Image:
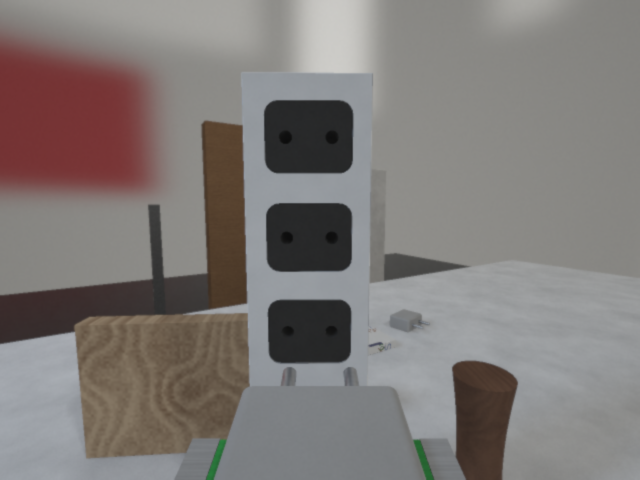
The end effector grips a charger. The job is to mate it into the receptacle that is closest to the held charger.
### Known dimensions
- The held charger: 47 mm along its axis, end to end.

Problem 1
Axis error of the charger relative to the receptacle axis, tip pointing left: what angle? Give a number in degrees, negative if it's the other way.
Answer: -1
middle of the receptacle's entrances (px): [309, 331]
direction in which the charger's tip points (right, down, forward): [0.00, -0.25, 0.97]
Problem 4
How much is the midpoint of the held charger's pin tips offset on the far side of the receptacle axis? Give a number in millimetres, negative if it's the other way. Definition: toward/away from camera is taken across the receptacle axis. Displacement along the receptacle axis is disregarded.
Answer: -2.7
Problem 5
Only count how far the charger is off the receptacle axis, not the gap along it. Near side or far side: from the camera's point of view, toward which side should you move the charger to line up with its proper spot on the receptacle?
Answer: Far side
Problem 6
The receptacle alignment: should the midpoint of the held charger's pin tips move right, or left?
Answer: left
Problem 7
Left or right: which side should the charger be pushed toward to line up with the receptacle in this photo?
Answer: left
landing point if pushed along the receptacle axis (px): [318, 326]
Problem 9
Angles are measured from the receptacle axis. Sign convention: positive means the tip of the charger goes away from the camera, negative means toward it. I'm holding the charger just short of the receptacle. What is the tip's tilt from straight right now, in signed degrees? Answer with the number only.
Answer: -8
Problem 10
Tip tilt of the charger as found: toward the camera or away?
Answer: As found, the tip is tilted 8° toward the camera.
